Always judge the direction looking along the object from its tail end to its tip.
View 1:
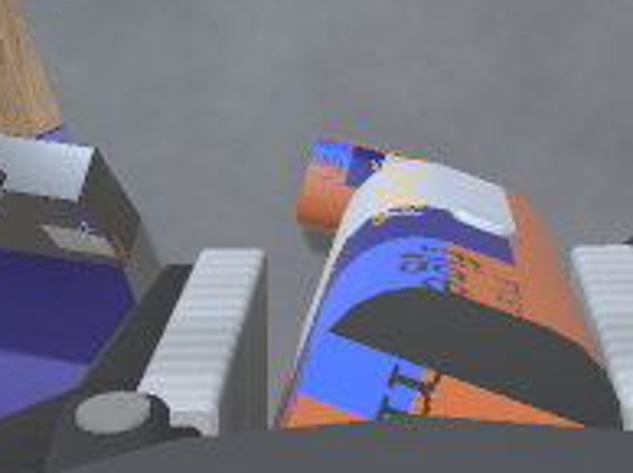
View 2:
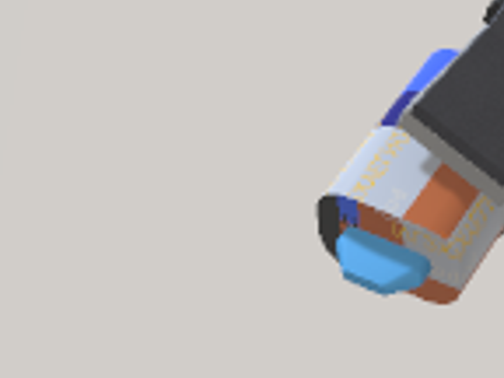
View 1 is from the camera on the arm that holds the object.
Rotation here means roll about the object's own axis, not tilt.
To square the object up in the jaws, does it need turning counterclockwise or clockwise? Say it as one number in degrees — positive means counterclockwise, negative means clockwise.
20

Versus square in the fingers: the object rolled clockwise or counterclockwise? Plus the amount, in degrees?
20° clockwise
